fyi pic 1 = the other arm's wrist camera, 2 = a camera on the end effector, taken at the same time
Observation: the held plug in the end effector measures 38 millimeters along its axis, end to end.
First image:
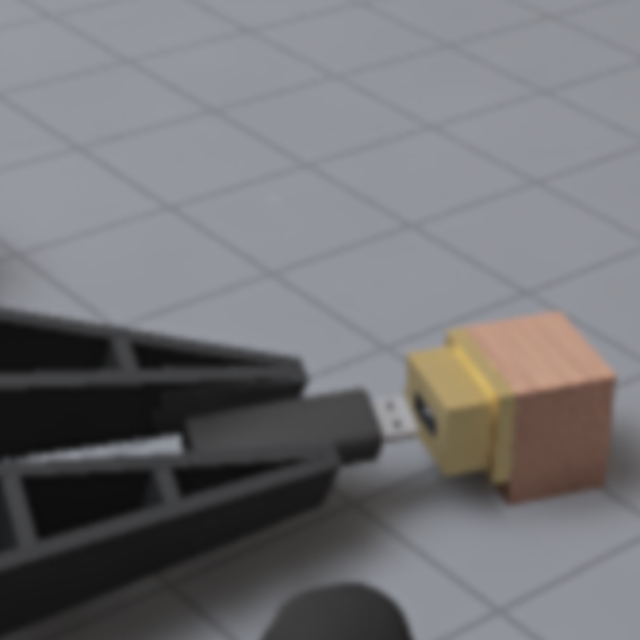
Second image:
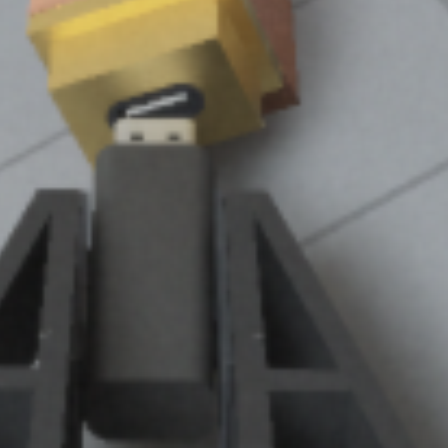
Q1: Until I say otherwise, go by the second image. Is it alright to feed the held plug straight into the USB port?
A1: No. Twist the held plug 23° counterclockwise, as seen from its rear end. Then guide it straight in.

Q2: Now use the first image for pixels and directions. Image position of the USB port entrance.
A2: (425, 414)

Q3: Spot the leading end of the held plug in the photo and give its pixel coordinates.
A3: (410, 416)

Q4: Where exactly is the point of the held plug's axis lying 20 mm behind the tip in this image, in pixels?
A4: (297, 436)

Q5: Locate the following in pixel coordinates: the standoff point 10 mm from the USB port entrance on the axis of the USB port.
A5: (369, 424)

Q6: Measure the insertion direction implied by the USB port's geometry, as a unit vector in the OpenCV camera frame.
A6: [0.92, -0.19, 0.35]

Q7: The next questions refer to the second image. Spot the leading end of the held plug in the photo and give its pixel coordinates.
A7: (155, 125)

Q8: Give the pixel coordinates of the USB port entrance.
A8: (155, 109)

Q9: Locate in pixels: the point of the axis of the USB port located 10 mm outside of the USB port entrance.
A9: (154, 174)

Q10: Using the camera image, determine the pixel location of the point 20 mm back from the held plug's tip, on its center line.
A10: (152, 263)

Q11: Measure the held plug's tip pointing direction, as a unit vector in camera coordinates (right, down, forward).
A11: [0.02, -0.60, 0.80]

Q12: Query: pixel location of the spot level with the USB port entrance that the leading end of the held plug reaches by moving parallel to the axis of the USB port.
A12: (155, 109)

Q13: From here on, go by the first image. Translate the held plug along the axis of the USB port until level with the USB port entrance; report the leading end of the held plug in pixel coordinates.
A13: (425, 414)
